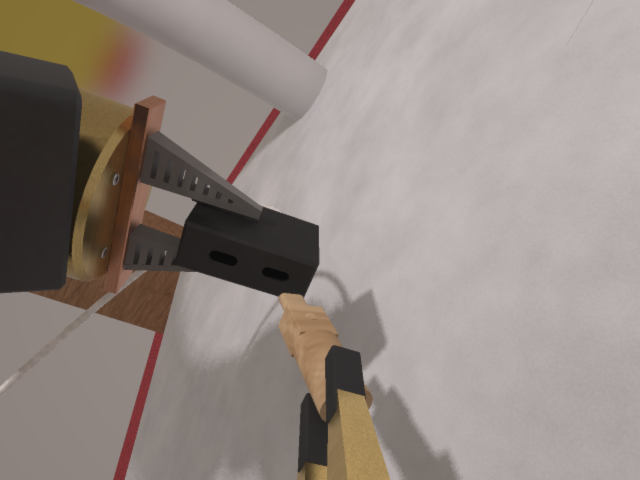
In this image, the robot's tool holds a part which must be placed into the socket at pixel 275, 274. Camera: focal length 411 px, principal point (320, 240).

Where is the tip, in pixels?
(290, 298)
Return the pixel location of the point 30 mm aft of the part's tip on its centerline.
(316, 347)
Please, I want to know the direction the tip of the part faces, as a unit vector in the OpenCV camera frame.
[-0.35, -0.45, 0.82]
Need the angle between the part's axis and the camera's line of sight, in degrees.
39°
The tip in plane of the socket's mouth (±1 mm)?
No
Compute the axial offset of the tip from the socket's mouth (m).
0.0083 m
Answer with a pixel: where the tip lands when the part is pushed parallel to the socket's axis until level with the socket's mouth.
(291, 286)
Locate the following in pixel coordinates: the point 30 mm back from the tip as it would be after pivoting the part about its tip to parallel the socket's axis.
(285, 351)
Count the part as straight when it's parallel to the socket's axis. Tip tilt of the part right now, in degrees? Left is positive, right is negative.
+20°
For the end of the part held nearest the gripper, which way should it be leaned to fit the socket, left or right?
left
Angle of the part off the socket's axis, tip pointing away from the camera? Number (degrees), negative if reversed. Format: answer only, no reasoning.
3
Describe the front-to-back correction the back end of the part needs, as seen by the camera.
Leaning away from the camera
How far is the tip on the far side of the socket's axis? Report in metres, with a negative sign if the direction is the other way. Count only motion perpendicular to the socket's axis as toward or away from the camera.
0.0047
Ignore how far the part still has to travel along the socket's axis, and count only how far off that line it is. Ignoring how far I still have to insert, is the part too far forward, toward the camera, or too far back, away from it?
It's too far back.
